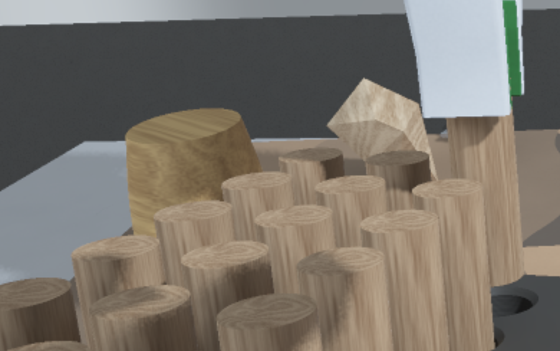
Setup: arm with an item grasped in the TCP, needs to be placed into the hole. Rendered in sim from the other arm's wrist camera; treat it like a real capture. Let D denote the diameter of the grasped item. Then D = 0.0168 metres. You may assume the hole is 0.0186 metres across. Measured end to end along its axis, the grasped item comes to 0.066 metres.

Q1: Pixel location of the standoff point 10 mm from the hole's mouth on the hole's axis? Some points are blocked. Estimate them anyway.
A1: (495, 266)
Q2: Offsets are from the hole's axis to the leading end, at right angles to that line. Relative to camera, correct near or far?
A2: Far
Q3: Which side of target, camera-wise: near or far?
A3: Near.
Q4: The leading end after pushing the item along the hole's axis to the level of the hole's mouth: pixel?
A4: (495, 307)
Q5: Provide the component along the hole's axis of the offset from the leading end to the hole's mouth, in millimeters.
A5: 9.4 mm
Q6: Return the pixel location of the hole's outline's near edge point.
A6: (498, 314)
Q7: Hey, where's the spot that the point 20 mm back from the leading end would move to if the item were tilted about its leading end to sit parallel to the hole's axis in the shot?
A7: (487, 202)
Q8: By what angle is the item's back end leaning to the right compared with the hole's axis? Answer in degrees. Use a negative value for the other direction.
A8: -1
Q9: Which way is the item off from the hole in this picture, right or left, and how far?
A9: Left, 0.8 mm
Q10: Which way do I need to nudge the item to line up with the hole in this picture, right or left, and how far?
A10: Right, 0.8 mm
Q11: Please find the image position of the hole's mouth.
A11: (497, 301)
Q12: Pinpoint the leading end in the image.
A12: (492, 274)
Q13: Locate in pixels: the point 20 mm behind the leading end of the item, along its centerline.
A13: (486, 203)
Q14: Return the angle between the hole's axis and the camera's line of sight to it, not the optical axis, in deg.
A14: 69°
